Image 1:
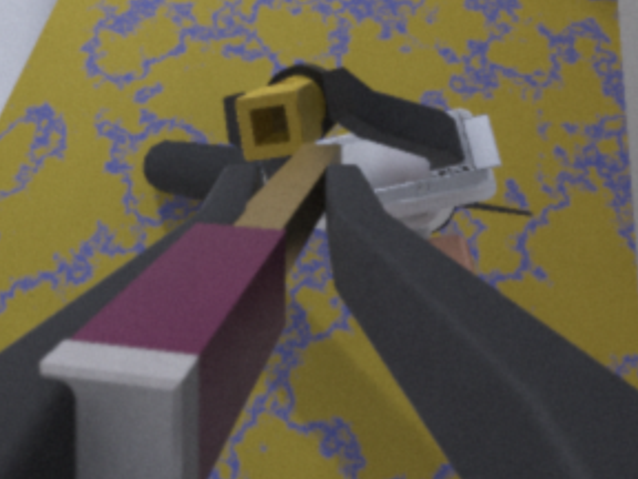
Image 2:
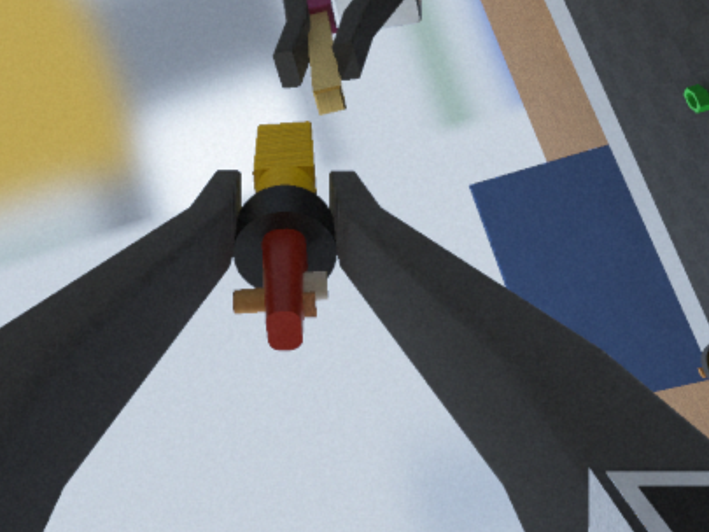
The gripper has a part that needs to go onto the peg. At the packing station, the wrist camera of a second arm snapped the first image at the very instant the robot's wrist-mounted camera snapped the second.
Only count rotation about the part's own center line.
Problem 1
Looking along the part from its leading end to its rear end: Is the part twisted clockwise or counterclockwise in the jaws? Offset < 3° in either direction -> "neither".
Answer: Clockwise
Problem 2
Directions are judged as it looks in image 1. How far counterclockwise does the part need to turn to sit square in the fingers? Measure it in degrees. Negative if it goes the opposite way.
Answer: 5
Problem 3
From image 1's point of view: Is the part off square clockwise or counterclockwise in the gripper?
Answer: Clockwise
